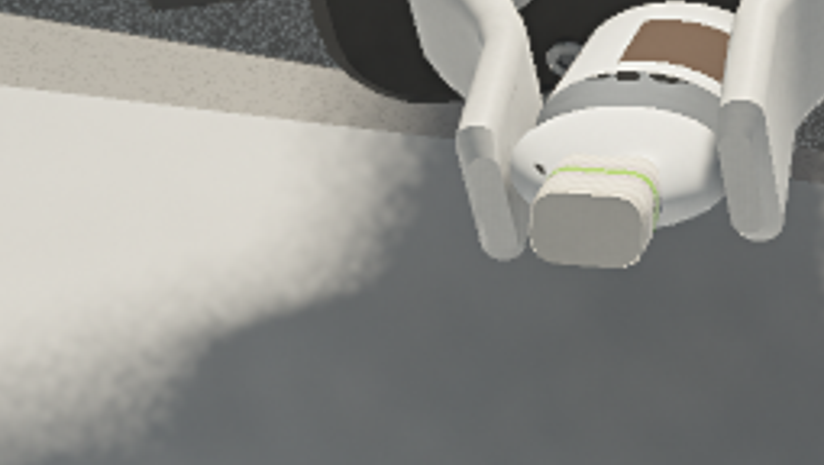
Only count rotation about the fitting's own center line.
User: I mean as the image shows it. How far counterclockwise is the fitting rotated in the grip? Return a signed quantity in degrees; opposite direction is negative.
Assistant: -9
